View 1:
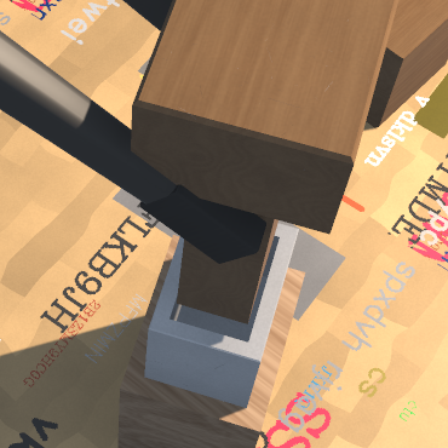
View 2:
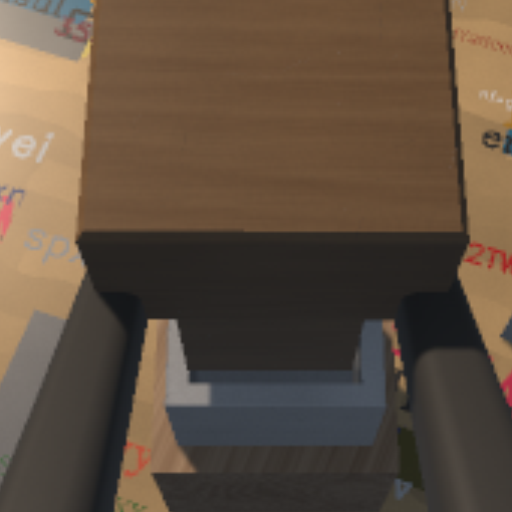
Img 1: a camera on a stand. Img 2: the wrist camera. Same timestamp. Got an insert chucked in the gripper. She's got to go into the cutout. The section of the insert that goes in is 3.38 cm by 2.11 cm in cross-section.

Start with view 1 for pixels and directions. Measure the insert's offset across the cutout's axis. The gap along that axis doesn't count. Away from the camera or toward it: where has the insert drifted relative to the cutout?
Away from it

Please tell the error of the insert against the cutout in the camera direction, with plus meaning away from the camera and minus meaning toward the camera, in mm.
+1.2 mm

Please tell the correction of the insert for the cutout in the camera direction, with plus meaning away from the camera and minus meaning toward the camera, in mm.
-1.2 mm
